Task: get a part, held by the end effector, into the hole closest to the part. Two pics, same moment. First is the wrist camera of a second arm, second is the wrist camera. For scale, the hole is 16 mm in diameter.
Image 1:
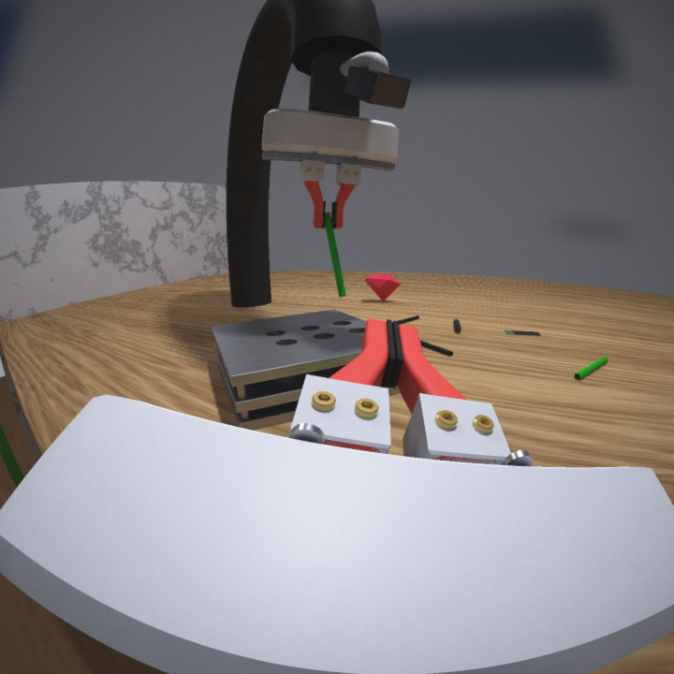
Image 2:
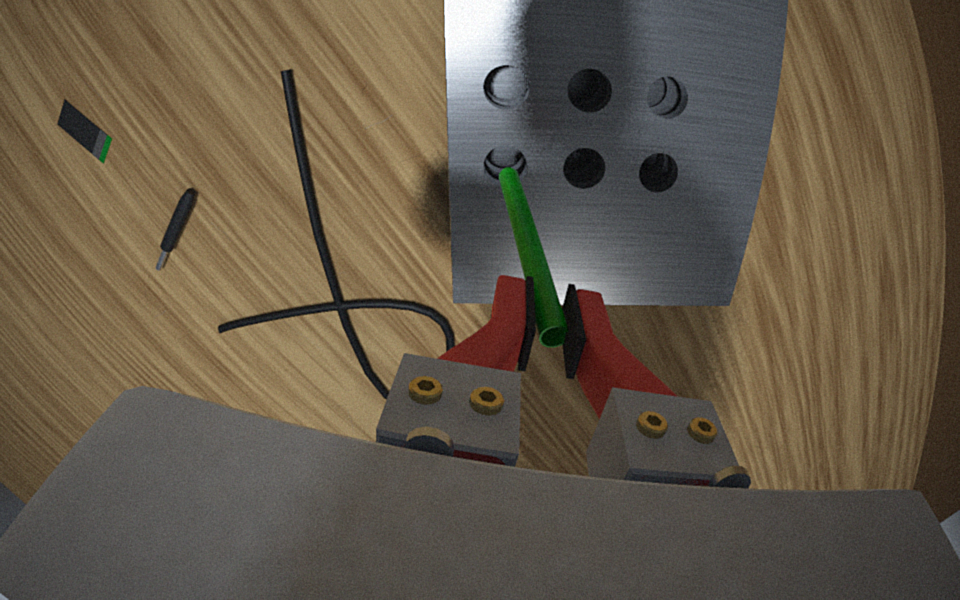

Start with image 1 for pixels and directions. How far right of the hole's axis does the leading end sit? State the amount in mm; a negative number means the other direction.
1.4

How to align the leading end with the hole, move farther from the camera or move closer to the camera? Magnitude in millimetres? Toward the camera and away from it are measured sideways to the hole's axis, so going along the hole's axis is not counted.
3.5 mm farther

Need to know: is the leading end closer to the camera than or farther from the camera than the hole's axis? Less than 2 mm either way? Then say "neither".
Closer

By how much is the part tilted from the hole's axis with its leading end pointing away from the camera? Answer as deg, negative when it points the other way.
-5

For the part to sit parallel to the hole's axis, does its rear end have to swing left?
No

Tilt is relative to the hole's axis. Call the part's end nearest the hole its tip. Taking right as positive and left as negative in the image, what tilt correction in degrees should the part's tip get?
-9°

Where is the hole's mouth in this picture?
[342, 323]

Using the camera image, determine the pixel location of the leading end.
[342, 296]

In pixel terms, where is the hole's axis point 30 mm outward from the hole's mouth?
[340, 288]

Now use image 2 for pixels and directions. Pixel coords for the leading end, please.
[508, 176]

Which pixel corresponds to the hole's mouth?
[505, 166]

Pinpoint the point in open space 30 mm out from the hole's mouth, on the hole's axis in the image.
[508, 194]

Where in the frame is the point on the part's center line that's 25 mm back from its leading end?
[520, 216]

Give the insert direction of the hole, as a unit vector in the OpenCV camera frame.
[0.03, -0.55, 0.84]

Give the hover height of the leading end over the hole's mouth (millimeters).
23.4

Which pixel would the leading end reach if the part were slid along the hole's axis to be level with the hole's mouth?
[506, 156]

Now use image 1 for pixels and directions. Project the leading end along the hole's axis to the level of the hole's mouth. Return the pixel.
[343, 324]
